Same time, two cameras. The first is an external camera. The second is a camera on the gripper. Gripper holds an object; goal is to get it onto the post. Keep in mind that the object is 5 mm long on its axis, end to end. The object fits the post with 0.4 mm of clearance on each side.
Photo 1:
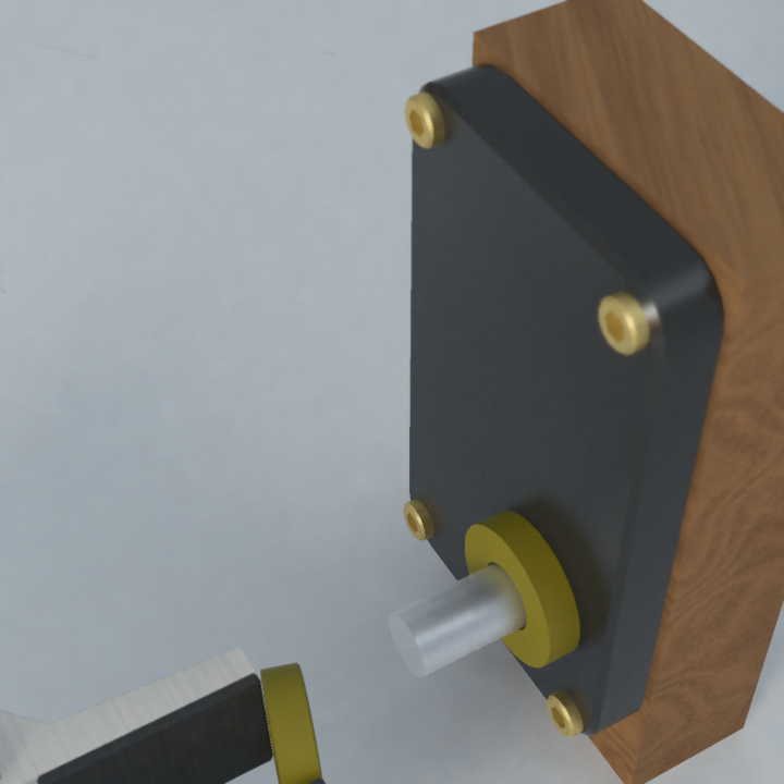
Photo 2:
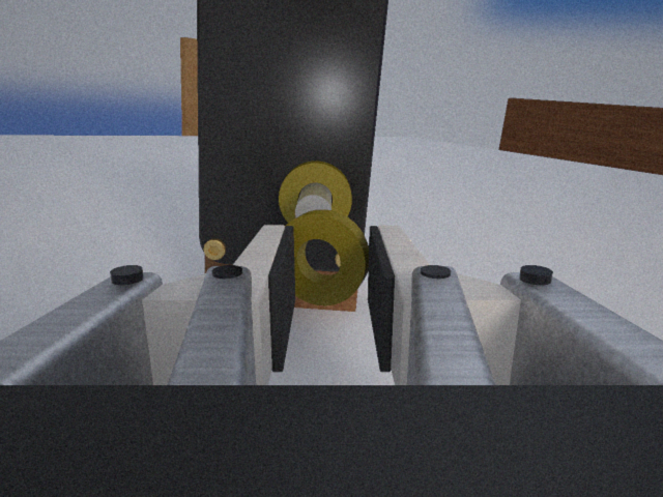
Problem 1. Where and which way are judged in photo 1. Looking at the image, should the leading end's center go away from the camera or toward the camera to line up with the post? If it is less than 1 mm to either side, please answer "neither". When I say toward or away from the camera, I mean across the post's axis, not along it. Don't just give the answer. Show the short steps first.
Photo 1: leading end at [312, 743], post at [406, 645]
Photo 2: leading end at [325, 254], post at [313, 212]
Let g be the gap along the axis, d the offset away from photo 1's camera, and s the offset downward in photo 1
s ≈ 6.2 mm
In photo 1 it looks 17.1 mm out along the axis: 0.96 g + 0.28 d = 17.1
In photo 2 it looks 9.3 mm out along the axis: 0.24 g + 0.88 d + 0.4 s = 9.3
Solving: g = 16.9 mm, d = 3.1 mm
Answer: toward
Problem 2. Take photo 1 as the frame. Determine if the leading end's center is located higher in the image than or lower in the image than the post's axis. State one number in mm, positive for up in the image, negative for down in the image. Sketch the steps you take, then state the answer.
Leading end at [312, 743], post at [406, 645]
Gap along the axis ≈ 16.9 mm
Pushed straight on, it lands at [420, 688]
Its miss has a component of 45.3 px down in the image
Scale that way ≈ 7.33 px/mm
Offset = 45.3 / 7.33 = 6.2 mm
Answer: -6.2
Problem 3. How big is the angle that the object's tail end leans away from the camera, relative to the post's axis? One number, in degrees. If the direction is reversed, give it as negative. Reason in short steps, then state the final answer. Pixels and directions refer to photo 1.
If it were straight, the object would be seen about 78° from end-on
It's seen about 87° from end-on
Its tail end leans 87 - 78 = 9° away from the camera, so its leading end points toward the camera
Answer: 9
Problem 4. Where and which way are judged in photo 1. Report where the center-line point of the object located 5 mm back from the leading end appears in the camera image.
[276, 750]
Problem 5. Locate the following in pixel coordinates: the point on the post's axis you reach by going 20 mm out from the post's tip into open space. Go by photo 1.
[276, 709]
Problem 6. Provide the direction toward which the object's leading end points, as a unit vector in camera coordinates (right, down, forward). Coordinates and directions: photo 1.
[0.98, -0.16, 0.14]
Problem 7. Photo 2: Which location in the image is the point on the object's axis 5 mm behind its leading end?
[318, 260]
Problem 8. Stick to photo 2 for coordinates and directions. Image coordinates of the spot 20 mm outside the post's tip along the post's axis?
[310, 233]
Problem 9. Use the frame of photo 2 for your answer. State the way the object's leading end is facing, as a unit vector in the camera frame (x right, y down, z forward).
[0.30, -0.28, 0.91]
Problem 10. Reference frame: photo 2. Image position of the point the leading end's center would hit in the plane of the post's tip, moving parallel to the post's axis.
[326, 234]
